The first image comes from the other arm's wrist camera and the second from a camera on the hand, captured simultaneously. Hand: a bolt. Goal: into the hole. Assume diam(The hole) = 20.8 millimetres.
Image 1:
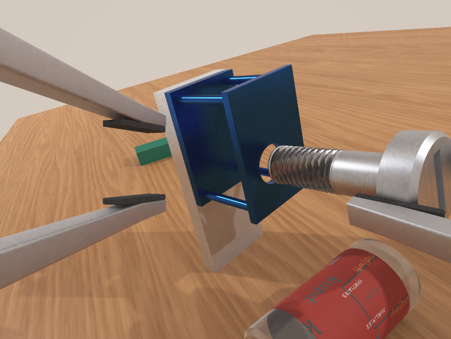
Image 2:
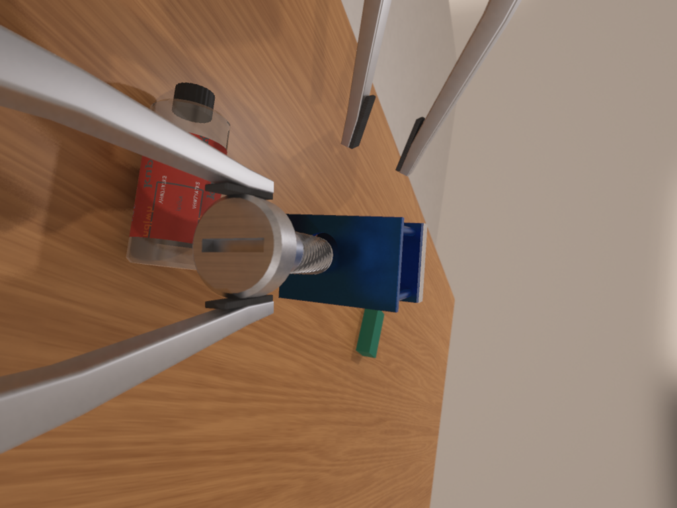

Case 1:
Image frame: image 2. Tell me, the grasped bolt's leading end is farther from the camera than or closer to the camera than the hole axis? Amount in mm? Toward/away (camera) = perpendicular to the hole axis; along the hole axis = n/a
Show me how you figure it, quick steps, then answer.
Image 2: tip at [316, 255], hole at [320, 251]
Image 1: tip at [280, 164], hole at [273, 163]
Let g be the gap along the axis, d the offset away from image 2's camera, and s the offset downward in image 2
s ≈ 2.1 mm
In image 2 it looks 2.1 mm out along the axis: 0.45 g + 0.89 d - 0.01 s = 2.1
In image 1 it looks 3.7 mm out along the axis: 0.78 g + 0.35 d + 0.52 s = 3.7
Solving: g = 2.9 mm, d = 0.9 mm
Final answer: 0.9 mm farther
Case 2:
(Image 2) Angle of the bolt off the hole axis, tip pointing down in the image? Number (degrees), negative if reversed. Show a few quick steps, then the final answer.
Tip at [316, 255]
50 mm back along its center line: [268, 249]
If it were straight, that would be at [262, 255]
The difference has a component of 6.2 px up in the image
At about 2.41 px/mm, that's 6.2 / 2.41 = 2.6 mm
Its back end leans asin(2.6 / 50) = 3° that way, so its tip points down in the image
Final answer: +3
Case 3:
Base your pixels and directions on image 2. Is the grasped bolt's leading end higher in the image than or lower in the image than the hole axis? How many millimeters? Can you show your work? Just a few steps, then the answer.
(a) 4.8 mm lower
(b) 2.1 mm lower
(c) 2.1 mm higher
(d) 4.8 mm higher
Tip at [316, 255], hole at [320, 251]
Gap along the axis ≈ 3.0 mm
Pushed straight in, it lands at [319, 255]
Its miss has a component of 3.9 px down in the image
Scale that way ≈ 1.87 px/mm
Offset = 3.9 / 1.87 = 2.1 mm
Final answer: b
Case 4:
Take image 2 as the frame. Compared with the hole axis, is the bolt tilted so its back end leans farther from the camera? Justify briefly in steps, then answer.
Tip at [316, 255]
50 mm back along its center line: [268, 249]
If it were straight, that would be at [262, 255]
The difference has a component of 6.3 px closer to the camera
At about 2.02 px/mm, that's 6.3 / 2.02 = 3.1 mm
Its back end leans asin(3.1 / 50) = 4° that way, so its tip points farther from the camera
Final answer: No
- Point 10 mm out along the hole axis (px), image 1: [288, 166]
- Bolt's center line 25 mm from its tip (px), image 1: [321, 169]
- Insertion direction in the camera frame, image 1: [-0.68, -0.14, 0.72]
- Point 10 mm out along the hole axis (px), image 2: [312, 251]
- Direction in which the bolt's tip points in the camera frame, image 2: [0.35, 0.05, 0.94]
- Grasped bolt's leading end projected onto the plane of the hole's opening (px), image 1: [275, 163]
